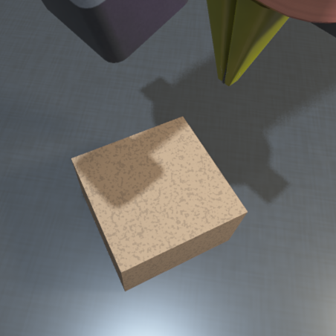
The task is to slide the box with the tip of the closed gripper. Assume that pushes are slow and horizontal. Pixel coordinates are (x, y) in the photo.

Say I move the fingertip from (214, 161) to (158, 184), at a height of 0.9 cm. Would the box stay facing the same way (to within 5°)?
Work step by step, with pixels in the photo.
In the photo, it goes mostly left.
The center of mass is at (154, 201). Projected to the push's height, it's at (153, 211).
The push's line passes above the center of mass.
Pushing left, above the center of mass, turns it counterclockwise.
Answer: No.
